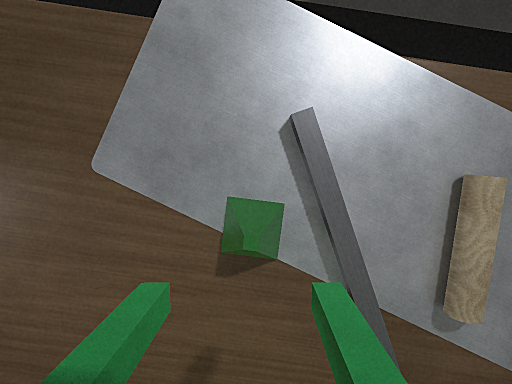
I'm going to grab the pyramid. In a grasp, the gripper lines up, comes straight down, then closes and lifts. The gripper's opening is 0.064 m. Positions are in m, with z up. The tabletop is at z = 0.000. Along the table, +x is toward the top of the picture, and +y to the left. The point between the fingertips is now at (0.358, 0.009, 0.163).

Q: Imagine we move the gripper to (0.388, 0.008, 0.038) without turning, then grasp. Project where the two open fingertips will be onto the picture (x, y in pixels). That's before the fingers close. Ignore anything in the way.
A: (212, 201) and (291, 200)

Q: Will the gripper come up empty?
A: Yes.

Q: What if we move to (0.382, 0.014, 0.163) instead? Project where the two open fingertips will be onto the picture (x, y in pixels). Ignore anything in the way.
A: (159, 244) and (301, 243)

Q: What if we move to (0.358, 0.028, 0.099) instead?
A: (168, 257) and (268, 257)

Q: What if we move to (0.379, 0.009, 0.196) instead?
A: (144, 274) and (326, 274)

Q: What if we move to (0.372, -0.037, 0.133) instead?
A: (271, 249) and (391, 249)

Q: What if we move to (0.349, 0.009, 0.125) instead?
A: (188, 285) and (301, 285)

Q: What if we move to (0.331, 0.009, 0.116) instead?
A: (192, 309) and (299, 309)

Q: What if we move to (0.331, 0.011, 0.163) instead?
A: (168, 352) and (306, 352)
